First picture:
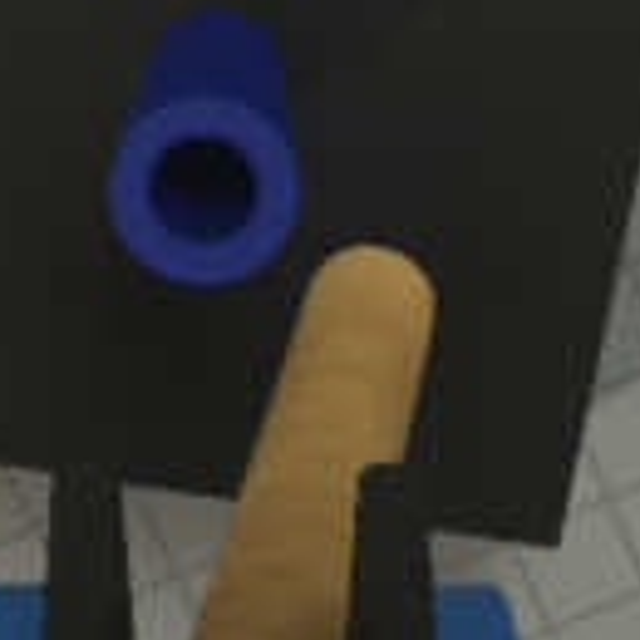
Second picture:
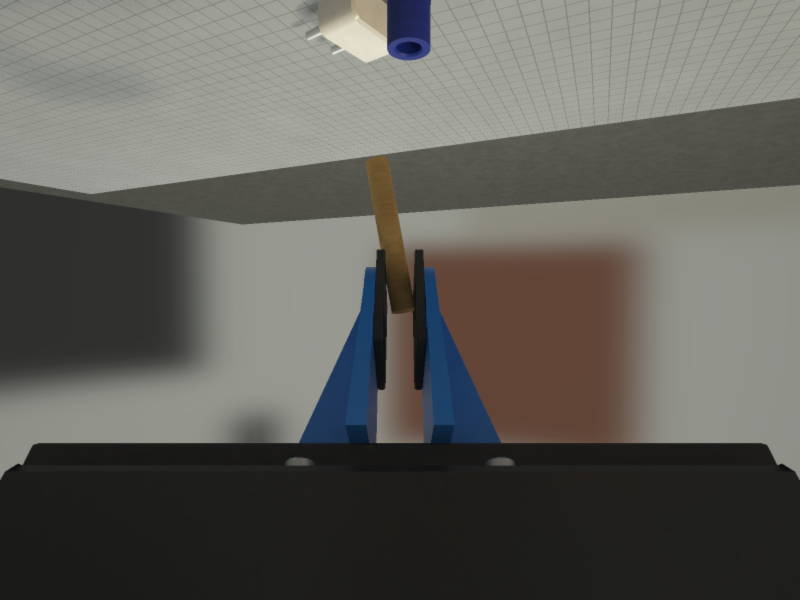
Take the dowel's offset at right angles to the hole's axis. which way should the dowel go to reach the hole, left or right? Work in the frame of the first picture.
left
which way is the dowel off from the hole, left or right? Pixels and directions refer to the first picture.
right
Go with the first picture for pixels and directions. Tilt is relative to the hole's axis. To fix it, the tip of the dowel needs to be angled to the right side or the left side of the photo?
It needs to be angled to the left side.
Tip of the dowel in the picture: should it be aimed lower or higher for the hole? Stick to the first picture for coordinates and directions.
lower
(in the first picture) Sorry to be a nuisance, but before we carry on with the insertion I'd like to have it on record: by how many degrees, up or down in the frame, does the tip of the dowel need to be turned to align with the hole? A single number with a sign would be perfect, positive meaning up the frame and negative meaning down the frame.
-13°
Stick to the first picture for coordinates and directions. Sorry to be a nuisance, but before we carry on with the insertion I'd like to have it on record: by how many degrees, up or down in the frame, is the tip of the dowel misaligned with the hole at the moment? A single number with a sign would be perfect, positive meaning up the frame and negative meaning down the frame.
+13°
